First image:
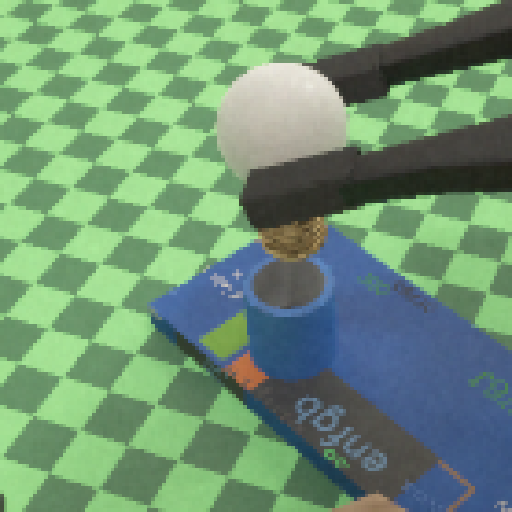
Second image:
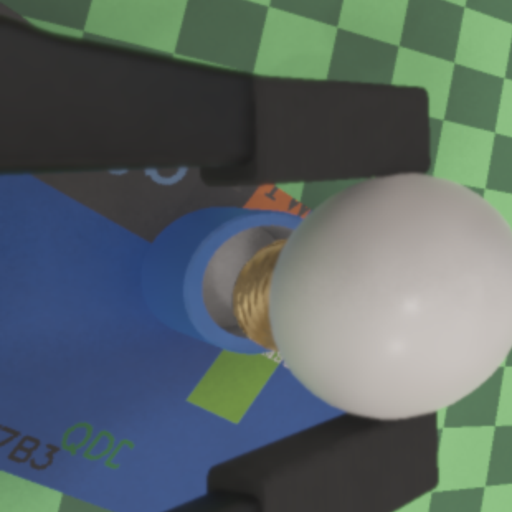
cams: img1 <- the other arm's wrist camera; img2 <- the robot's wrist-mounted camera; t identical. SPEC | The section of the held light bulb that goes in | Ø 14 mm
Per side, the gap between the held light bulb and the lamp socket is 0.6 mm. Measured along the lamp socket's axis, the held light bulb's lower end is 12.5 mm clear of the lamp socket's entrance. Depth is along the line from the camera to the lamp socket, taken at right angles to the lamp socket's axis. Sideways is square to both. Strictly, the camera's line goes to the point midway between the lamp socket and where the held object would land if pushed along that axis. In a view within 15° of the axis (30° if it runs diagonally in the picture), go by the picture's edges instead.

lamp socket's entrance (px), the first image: [288, 282]
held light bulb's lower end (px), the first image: [293, 237]
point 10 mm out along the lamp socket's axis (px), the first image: [286, 246]
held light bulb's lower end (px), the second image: [291, 294]
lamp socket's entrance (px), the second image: [265, 281]
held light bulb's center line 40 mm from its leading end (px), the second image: [460, 291]
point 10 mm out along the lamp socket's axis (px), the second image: [295, 288]
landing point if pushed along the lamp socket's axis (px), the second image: [253, 285]
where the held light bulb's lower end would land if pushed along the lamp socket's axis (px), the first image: [296, 282]
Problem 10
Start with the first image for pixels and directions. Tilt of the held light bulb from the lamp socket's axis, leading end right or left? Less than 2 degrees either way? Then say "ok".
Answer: ok
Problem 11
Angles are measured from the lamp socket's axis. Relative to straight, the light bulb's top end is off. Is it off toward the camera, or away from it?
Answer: toward
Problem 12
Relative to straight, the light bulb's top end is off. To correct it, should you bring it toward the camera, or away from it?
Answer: away
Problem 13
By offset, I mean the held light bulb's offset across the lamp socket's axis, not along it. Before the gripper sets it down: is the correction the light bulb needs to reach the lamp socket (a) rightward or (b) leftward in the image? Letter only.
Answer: b
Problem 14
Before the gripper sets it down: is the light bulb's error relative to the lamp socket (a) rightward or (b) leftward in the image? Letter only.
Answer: a
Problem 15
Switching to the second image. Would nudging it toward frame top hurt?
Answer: No
